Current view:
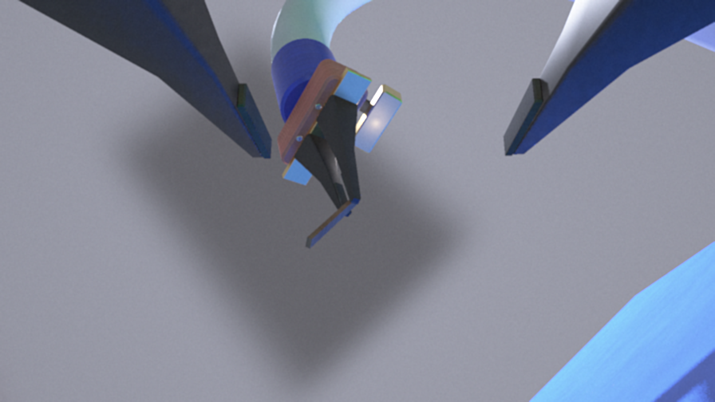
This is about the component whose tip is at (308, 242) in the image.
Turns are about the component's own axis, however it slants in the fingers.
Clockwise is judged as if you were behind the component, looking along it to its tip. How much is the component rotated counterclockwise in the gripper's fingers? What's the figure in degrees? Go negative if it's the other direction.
-18.3
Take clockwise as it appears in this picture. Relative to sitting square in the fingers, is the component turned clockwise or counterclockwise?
counterclockwise
